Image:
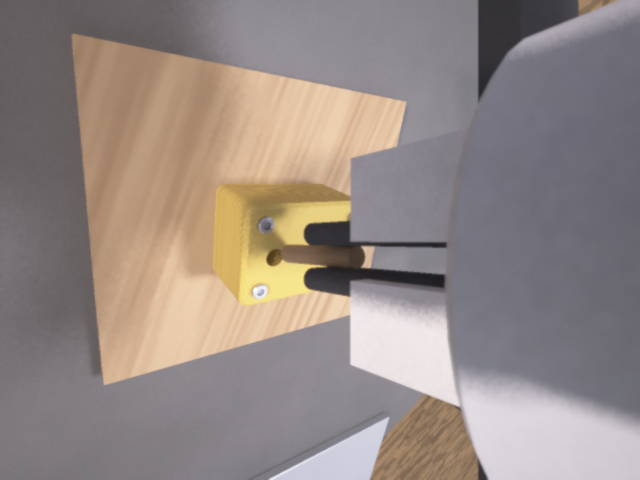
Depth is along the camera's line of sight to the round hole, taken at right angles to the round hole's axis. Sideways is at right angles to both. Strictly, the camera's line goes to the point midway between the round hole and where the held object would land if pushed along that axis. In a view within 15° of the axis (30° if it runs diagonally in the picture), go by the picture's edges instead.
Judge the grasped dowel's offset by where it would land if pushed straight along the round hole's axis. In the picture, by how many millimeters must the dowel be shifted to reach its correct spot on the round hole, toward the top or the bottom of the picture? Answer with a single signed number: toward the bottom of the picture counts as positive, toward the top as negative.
+3 mm
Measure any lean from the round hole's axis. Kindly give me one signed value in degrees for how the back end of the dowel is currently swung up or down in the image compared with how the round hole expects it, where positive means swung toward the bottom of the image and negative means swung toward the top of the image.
-18.7°
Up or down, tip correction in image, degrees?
Up 18.7°
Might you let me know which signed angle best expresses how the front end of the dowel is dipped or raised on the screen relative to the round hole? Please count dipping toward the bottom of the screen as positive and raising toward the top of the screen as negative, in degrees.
+18.7°
